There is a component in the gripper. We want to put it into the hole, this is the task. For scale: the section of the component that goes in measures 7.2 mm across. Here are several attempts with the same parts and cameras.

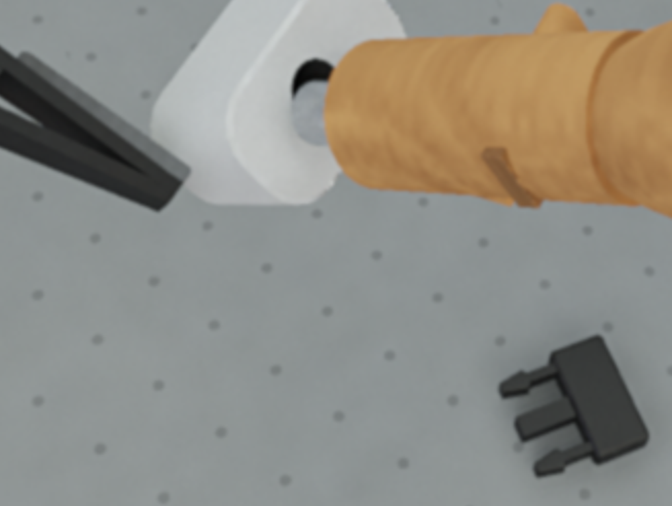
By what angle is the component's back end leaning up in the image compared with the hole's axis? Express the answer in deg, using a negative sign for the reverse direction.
-3.5
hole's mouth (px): (318, 91)
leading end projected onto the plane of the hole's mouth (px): (306, 114)

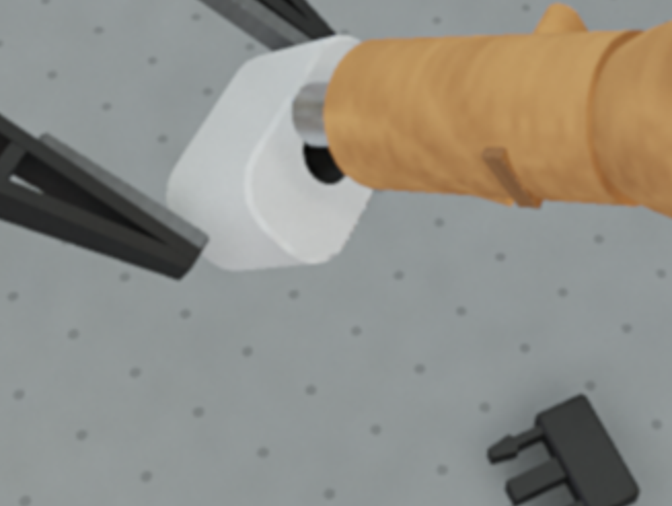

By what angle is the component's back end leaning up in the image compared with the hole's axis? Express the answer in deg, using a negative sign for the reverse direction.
-8.4
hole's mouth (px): (327, 153)
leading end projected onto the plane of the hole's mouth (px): (281, 120)

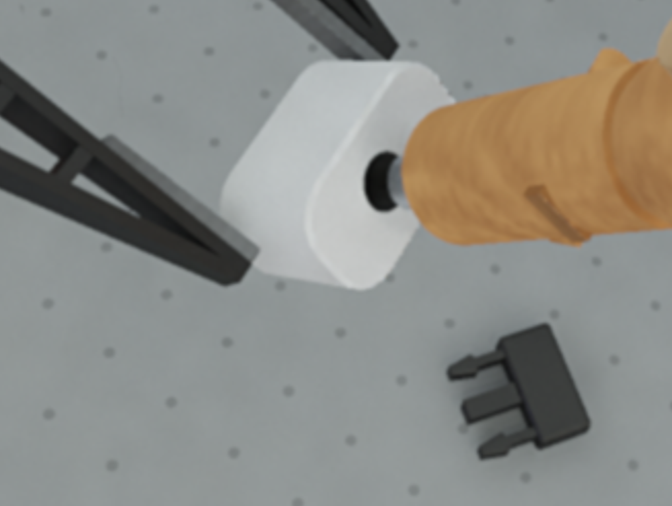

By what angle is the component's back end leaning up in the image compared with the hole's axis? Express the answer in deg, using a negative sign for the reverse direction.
7.8
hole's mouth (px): (385, 181)
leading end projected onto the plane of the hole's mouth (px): (396, 180)

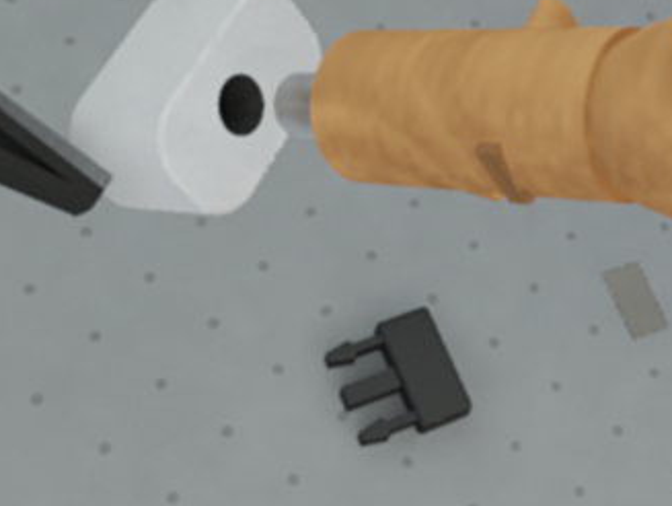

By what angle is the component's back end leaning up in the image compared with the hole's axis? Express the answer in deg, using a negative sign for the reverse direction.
-0.8
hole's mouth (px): (241, 105)
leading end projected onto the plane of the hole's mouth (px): (218, 103)

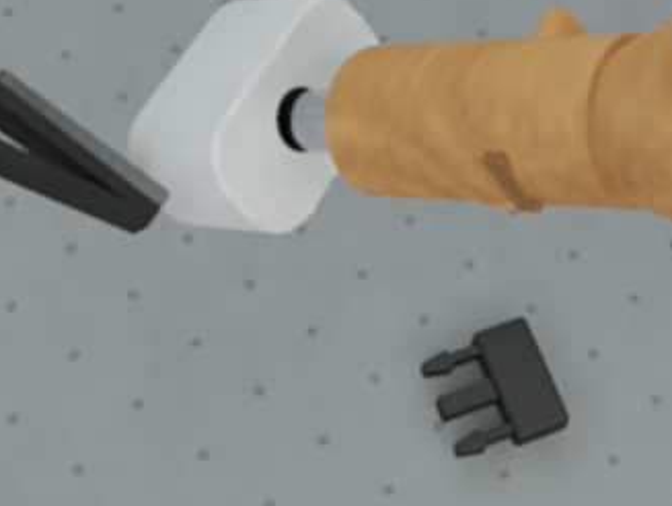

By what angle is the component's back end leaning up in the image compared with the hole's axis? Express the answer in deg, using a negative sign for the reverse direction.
0.8
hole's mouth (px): (301, 119)
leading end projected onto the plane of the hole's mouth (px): (301, 120)

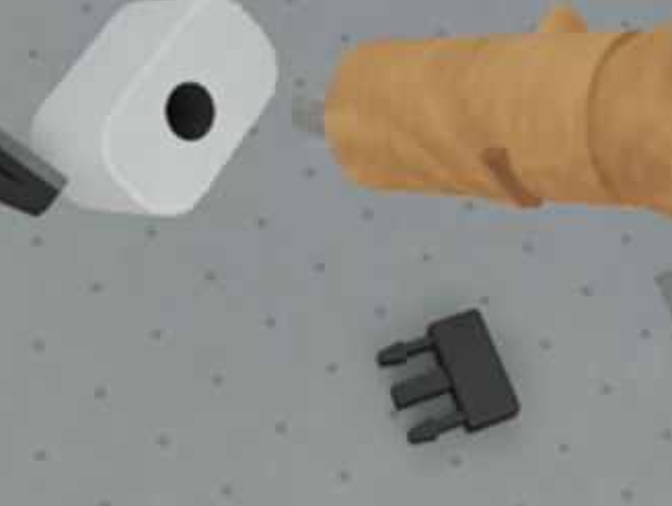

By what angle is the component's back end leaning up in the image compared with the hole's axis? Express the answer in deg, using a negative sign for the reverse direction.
0.0
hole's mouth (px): (190, 111)
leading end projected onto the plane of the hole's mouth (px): (190, 111)

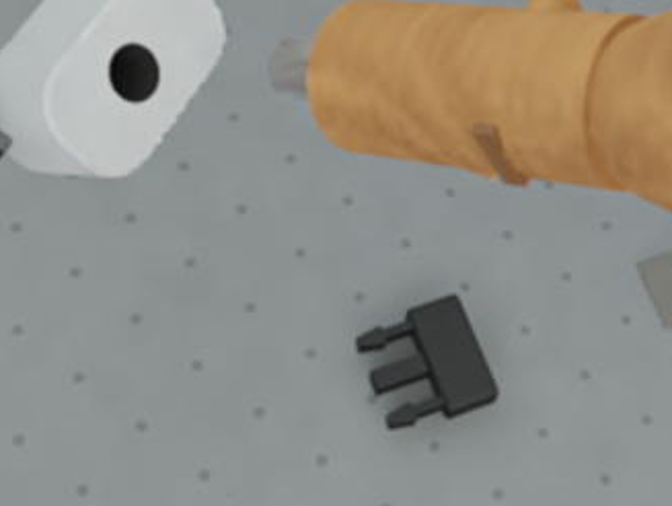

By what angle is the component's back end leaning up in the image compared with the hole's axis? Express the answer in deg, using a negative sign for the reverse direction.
-4.7
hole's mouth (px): (134, 73)
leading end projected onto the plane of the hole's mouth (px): (134, 71)

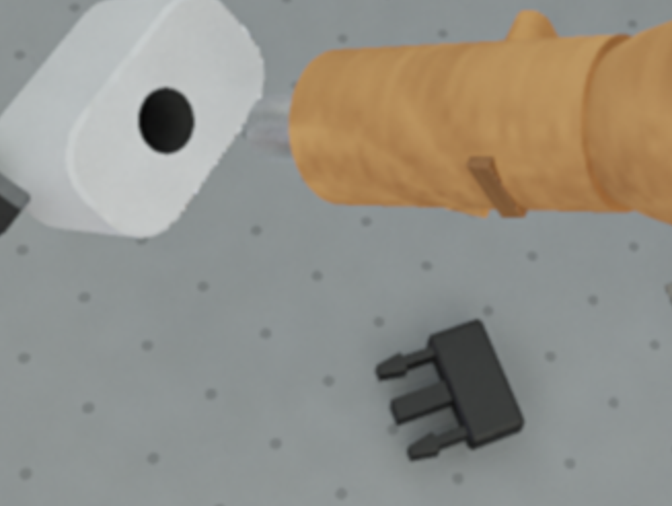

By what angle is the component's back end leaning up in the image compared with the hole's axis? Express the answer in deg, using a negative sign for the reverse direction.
1.6
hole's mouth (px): (166, 120)
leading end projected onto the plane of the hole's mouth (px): (201, 126)
